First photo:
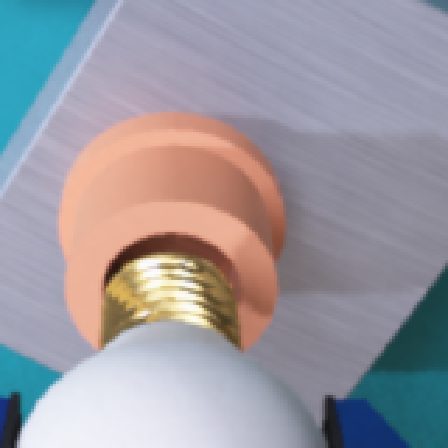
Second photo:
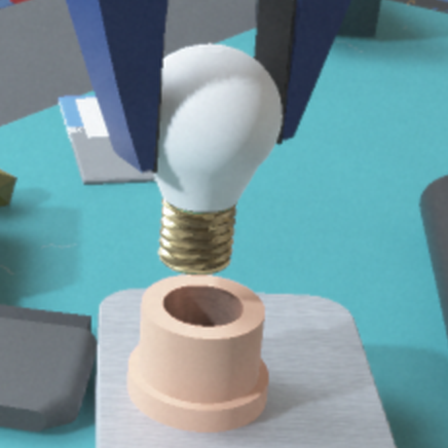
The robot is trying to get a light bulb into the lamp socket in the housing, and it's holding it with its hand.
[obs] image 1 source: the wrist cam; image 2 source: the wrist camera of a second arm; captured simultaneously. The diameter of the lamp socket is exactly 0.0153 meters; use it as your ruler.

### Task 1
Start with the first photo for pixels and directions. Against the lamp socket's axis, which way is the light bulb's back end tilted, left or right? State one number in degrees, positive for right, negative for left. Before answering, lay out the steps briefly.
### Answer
Leading end at (169, 305)
20 mm back along its center line: (171, 417)
If it were straight, that would be at (168, 417)
The difference has a component of 2.4 px right
At about 11.43 px/mm, that's 2.4 / 11.43 = 0.2 mm
Its back end leans asin(0.2 / 20) = 1° that way, so its leading end points left
Final answer: 1
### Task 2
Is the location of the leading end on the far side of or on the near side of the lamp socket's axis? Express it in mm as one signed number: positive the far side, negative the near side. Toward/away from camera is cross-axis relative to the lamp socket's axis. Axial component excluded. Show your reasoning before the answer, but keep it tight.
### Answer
The first photo: leading end at (169, 305), lamp socket at (171, 291)
The second photo: leading end at (194, 258), lamp socket at (202, 305)
Let g be the gap along the axis, d the offset away from the first photo's camera, and s the offset to the right in the first photo
s ≈ -0.2 mm
In the first photo it looks 1.5 mm out along the axis: 0.52 g + 0.86 d = 1.5
In the second photo it looks 8.8 mm out along the axis: 0.85 g - 0.43 d + 0.31 s = 8.8
Solving: g = 8.7 mm, d = -3.5 mm
Final answer: -3.5
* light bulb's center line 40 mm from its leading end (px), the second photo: (211, 64)
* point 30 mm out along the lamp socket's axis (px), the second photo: (213, 166)
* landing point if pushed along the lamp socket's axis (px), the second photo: (191, 297)
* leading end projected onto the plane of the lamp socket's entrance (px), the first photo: (170, 265)
